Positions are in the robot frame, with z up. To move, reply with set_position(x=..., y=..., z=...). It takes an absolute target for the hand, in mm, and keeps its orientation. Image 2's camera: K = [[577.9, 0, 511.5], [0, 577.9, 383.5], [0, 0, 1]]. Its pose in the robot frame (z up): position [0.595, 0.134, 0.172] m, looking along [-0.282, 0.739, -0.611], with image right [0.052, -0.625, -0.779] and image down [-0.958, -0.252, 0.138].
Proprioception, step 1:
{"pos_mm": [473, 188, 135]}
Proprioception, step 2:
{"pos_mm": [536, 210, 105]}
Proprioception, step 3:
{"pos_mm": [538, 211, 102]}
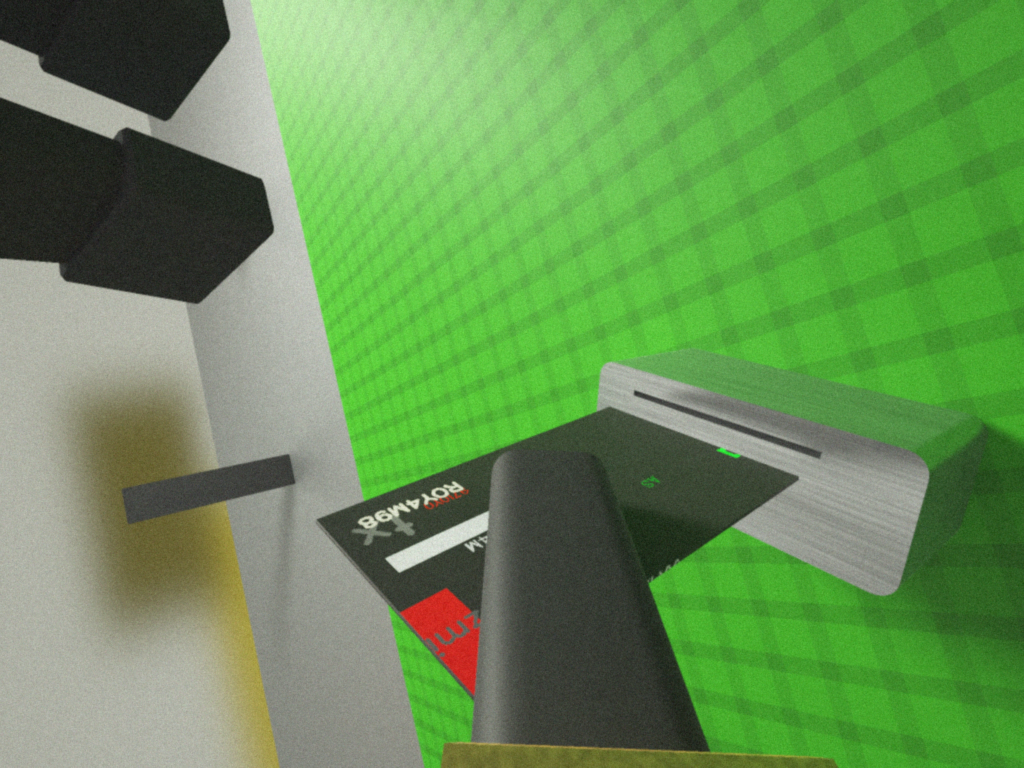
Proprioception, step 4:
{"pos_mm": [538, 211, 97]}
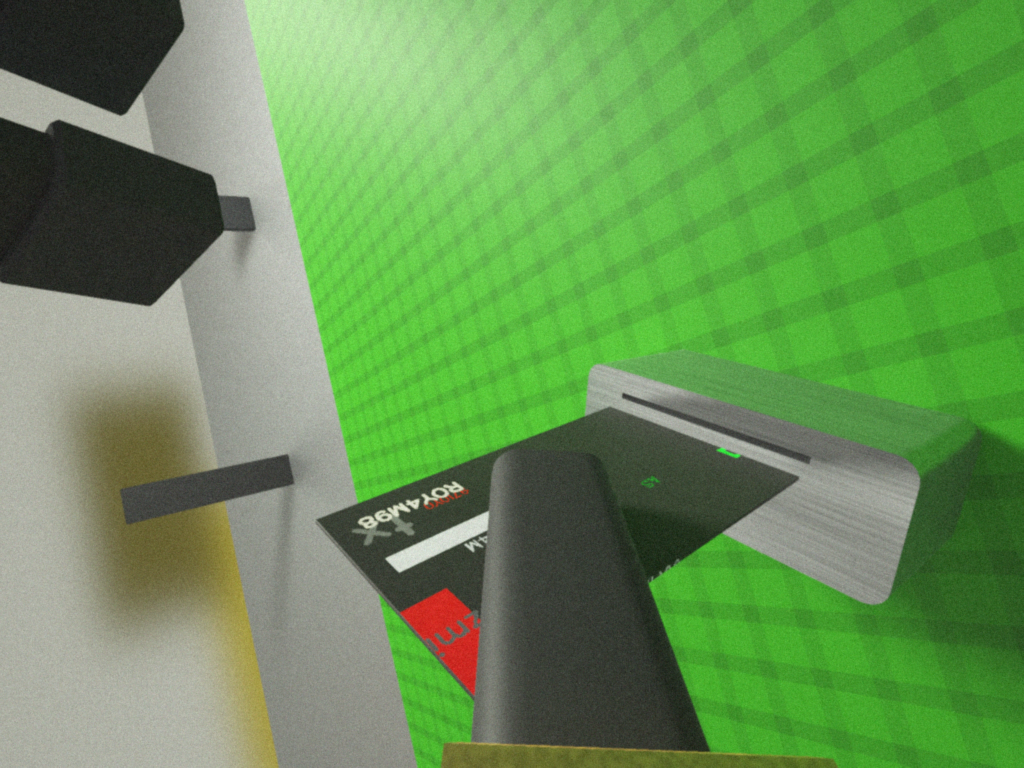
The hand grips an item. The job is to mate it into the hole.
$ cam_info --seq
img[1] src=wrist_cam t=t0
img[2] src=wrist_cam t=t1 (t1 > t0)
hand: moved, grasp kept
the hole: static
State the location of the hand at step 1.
[473, 188, 135]
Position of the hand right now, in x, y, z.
[538, 211, 97]
